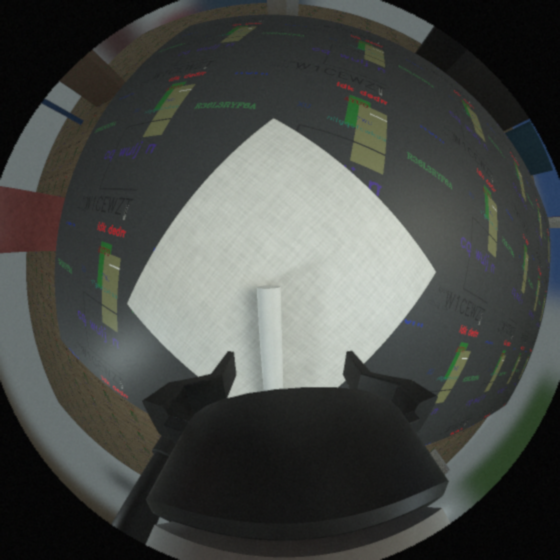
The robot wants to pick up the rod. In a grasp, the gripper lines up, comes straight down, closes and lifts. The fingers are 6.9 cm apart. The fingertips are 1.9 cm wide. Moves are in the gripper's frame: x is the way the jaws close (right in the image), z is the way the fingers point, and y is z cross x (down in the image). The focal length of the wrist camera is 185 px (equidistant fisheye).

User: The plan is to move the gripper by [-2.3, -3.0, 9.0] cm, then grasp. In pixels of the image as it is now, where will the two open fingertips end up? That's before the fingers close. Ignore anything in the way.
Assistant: [233, 291] and [299, 292]

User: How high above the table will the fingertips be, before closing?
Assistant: 0.4 cm

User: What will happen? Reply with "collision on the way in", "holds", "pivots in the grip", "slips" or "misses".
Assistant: holds
